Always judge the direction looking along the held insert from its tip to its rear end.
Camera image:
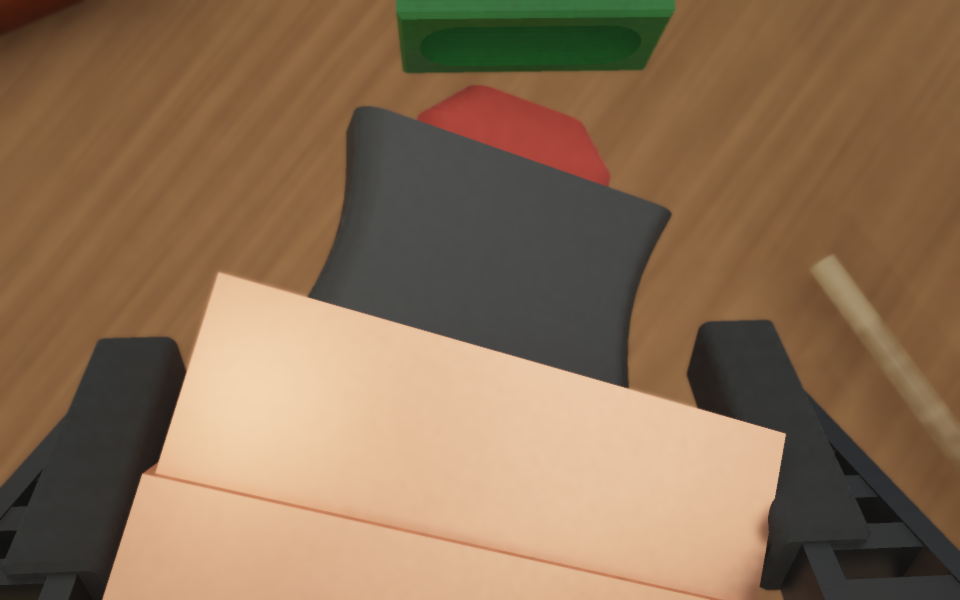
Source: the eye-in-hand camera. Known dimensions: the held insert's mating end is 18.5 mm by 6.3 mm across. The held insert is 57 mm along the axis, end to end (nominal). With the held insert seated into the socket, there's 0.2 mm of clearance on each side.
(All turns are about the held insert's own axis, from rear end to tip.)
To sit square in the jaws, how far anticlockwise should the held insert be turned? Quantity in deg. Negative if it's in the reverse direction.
-14
